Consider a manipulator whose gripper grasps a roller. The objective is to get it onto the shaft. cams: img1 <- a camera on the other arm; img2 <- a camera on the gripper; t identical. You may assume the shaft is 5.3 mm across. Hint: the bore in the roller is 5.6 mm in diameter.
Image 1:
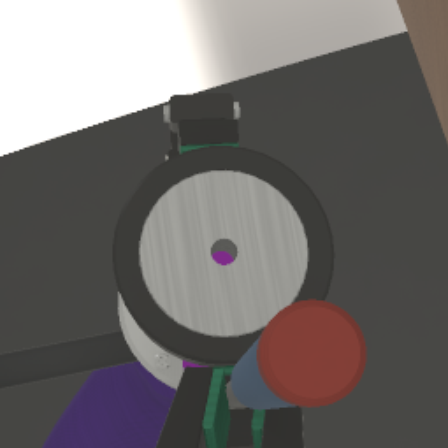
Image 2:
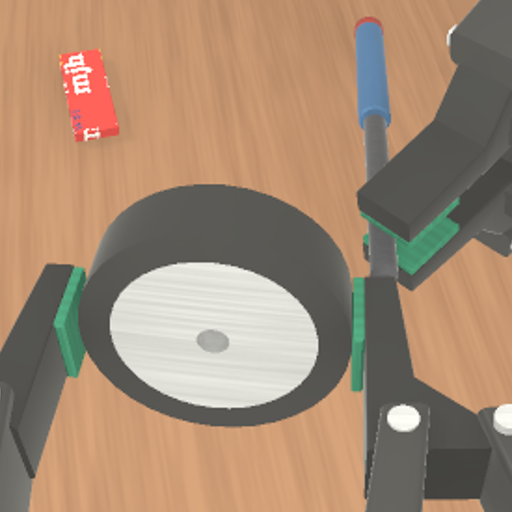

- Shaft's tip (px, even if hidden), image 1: (236, 392)
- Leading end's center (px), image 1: (224, 251)
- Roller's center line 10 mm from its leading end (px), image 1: (222, 260)
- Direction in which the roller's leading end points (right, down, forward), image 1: [0.20, -0.25, -0.95]
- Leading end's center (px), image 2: (222, 286)
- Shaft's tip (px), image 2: (384, 279)
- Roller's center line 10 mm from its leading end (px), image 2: (215, 325)
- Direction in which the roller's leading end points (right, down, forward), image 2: [0.00, -0.51, 0.86]
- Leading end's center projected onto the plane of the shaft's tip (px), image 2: (223, 276)
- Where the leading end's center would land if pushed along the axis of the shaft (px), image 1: (224, 249)
